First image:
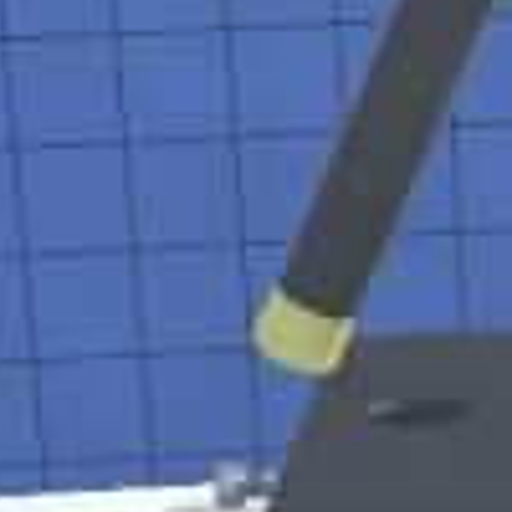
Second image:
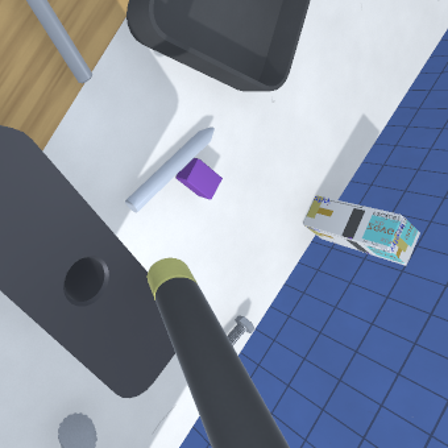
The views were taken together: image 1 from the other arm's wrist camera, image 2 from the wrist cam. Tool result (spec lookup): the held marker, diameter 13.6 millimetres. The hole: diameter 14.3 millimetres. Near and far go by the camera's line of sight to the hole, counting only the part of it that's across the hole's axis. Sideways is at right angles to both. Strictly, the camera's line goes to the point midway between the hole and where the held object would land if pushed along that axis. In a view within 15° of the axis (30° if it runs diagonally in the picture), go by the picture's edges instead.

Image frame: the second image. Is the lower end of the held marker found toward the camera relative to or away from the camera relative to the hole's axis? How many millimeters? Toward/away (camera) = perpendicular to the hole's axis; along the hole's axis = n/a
away, 21.9 mm
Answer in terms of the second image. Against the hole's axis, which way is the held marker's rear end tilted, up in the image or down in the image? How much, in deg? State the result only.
down, 24.6 degrees
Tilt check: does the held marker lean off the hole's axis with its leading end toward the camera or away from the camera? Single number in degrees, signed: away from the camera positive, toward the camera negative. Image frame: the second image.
12.0
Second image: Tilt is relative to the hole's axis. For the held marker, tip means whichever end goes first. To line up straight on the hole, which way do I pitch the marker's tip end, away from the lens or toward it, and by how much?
Toward the lens, 12.0°
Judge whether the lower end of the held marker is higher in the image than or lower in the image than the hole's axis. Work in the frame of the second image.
higher
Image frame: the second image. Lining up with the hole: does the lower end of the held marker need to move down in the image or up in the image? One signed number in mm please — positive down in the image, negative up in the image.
16.5
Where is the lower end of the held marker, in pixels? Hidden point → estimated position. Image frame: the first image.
[292, 354]
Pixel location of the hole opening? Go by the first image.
[417, 411]
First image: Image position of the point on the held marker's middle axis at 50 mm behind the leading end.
[419, 63]
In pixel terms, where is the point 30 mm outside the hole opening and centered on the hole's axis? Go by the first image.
[405, 208]
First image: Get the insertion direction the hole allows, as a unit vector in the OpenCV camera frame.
[0.04, 0.98, 0.21]
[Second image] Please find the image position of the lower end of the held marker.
[167, 273]
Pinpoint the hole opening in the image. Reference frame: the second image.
[86, 281]
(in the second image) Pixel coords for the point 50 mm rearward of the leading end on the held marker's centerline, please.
[244, 437]
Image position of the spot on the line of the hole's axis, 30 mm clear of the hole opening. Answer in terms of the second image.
[152, 337]
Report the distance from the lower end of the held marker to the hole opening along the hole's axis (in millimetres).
4.7 mm
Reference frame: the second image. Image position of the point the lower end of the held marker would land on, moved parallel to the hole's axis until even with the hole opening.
[157, 267]
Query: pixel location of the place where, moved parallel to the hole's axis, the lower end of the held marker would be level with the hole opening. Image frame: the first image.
[294, 384]
